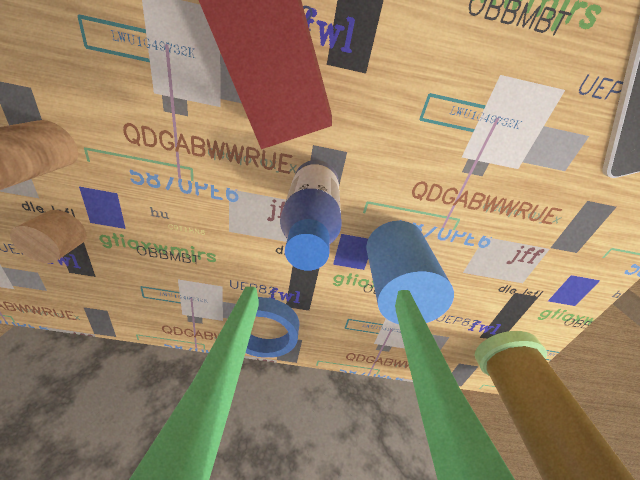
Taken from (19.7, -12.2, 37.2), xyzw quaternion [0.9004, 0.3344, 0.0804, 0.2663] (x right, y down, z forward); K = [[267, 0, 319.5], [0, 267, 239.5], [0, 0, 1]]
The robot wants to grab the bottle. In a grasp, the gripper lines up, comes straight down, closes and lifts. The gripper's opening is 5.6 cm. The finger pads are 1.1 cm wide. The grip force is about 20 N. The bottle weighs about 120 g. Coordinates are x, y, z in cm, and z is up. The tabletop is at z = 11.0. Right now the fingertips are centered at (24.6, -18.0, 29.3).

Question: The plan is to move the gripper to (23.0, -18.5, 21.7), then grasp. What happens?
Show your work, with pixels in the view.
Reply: Open fingertips: (259, 201) and (348, 202)
Their height above the table: 10.7 cm
Way in: clear.
Between the pads: nothing. They close 0.7 cm to the side of it.
Answer: The fingers miss it, and close on air.
